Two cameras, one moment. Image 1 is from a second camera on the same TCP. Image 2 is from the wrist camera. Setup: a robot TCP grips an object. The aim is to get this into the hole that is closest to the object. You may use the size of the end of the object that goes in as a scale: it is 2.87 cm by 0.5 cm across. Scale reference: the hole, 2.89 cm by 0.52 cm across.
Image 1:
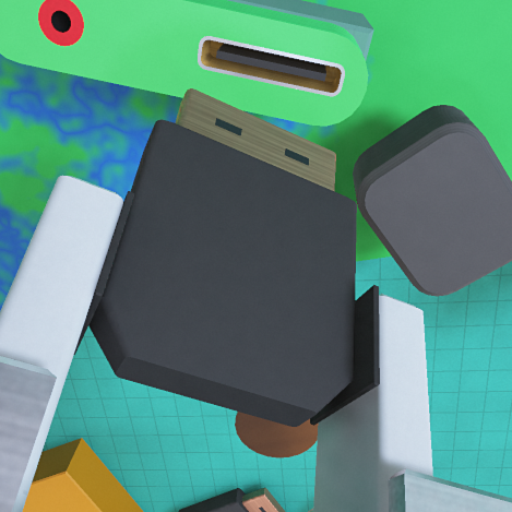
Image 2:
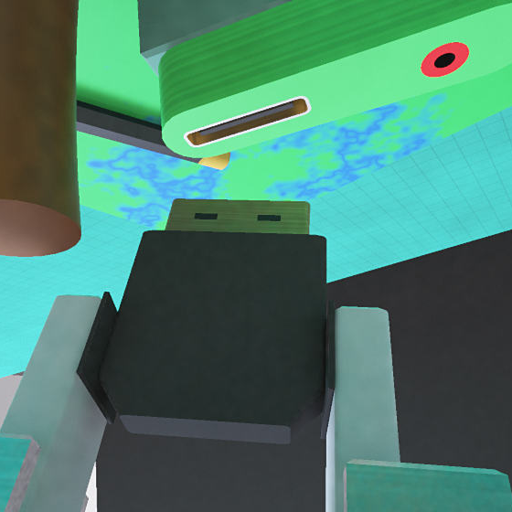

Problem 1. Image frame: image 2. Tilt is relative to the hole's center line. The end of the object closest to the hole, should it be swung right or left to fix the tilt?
It should be swung left.
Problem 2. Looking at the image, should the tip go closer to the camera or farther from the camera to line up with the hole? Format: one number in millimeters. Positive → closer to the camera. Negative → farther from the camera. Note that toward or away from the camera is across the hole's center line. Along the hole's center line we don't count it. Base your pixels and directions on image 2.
-5.9
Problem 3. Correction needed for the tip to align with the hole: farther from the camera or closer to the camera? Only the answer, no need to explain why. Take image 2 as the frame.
Farther
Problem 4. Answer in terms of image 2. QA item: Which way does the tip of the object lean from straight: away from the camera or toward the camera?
The tip leans 23° away from the camera.
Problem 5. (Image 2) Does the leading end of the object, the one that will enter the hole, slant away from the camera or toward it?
away
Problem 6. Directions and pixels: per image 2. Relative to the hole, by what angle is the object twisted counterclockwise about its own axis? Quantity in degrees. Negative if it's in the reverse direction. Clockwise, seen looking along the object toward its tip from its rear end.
-17
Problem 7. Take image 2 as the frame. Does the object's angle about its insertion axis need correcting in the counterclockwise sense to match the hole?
Yes.
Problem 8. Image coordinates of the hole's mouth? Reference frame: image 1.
[271, 66]
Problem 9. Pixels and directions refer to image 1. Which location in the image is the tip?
[260, 130]
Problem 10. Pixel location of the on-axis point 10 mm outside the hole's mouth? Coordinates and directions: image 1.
[267, 75]
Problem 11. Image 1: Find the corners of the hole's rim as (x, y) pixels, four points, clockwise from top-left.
[203, 38], [342, 68], [336, 94], [199, 64]
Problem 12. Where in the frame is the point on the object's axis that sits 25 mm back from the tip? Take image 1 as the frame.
[243, 240]
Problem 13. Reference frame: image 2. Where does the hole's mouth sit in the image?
[245, 123]
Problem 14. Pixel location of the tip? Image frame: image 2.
[241, 208]
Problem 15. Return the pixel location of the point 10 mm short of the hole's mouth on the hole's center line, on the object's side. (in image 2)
[249, 161]
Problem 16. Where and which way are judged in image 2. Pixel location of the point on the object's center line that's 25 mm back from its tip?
[226, 300]
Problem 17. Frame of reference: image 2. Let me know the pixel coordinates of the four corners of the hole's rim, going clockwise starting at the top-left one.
[184, 134], [303, 96], [309, 110], [194, 146]
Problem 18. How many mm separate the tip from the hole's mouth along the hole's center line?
24.3 mm
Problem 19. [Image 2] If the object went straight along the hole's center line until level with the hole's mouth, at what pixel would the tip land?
[231, 107]
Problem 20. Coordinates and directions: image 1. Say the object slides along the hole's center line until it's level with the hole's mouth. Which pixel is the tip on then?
[269, 99]
